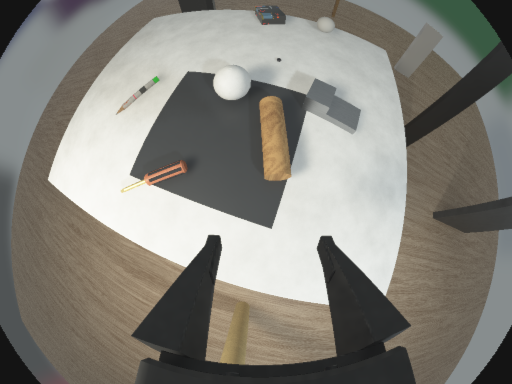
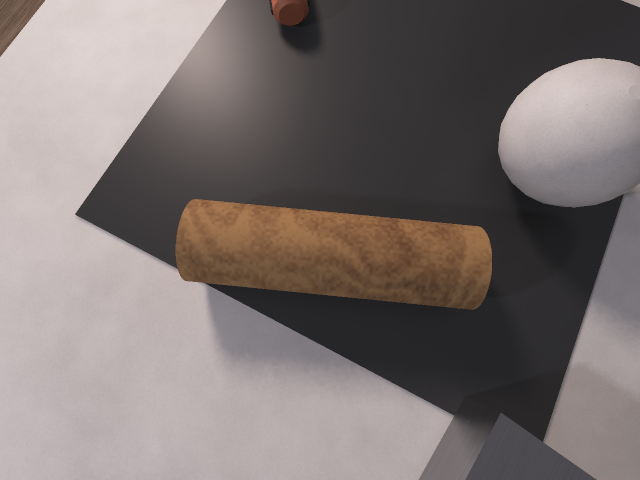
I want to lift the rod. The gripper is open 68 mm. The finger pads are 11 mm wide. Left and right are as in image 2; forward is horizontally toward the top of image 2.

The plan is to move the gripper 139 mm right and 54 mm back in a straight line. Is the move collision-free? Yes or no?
Yes
